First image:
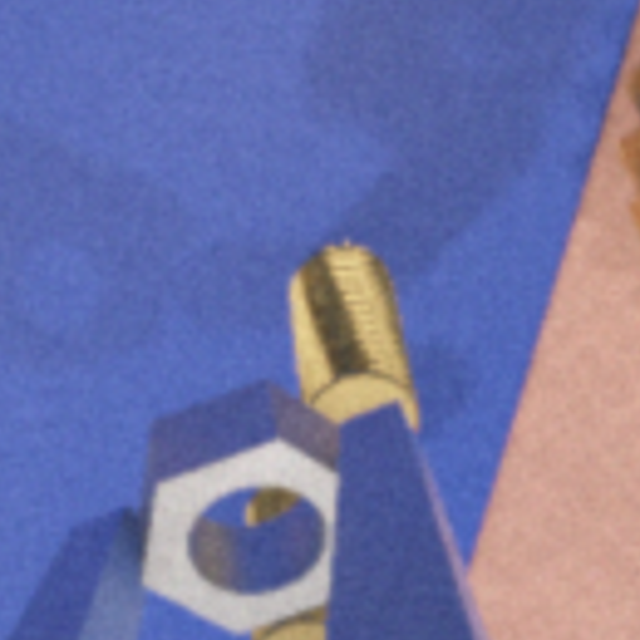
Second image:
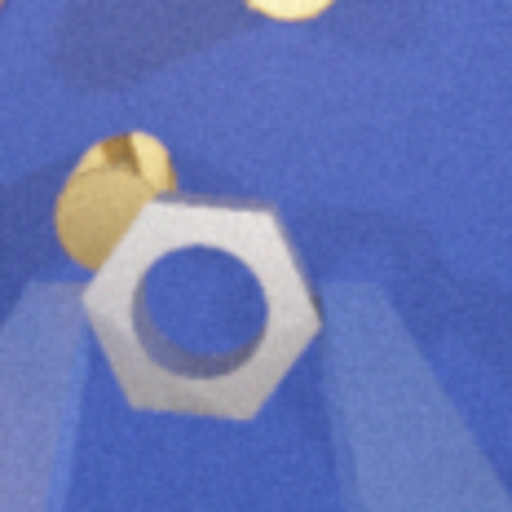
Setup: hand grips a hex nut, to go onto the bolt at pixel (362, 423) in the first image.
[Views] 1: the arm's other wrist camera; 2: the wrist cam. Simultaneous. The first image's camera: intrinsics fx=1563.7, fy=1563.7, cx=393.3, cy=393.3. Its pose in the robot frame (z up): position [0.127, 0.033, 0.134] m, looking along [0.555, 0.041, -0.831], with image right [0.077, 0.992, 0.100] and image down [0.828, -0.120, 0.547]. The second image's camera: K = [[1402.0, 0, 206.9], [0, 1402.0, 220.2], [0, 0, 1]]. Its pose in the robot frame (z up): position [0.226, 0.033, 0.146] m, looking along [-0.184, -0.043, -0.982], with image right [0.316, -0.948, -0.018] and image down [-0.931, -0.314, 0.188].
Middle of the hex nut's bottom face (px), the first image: (246, 472)
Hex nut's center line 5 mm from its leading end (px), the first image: (252, 512)
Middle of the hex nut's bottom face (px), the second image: (208, 291)
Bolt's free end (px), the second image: (110, 221)
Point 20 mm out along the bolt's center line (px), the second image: (86, 272)
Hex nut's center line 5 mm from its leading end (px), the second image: (203, 303)
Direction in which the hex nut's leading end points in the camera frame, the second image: [0.08, -0.14, 0.99]
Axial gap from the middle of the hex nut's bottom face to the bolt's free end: 7 mm
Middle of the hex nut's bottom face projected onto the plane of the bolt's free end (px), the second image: (210, 272)
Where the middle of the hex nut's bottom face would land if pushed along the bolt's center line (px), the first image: (244, 422)
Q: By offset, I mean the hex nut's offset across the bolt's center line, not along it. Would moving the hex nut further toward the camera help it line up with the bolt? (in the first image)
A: No
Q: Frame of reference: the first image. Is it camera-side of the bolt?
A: Yes.
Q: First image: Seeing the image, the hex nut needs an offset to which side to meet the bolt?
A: The right
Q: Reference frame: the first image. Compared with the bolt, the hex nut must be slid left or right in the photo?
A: Right
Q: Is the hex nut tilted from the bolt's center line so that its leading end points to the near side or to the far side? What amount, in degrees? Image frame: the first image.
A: Near side, 1 degree
